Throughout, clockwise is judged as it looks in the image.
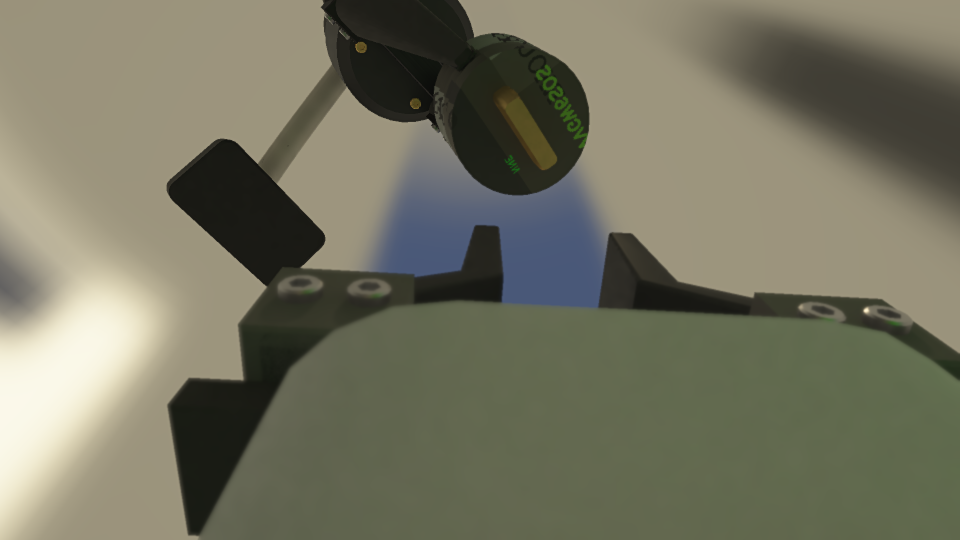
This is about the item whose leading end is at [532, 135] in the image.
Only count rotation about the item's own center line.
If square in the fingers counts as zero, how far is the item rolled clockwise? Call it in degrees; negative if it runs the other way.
7.3

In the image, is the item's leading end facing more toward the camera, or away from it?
toward
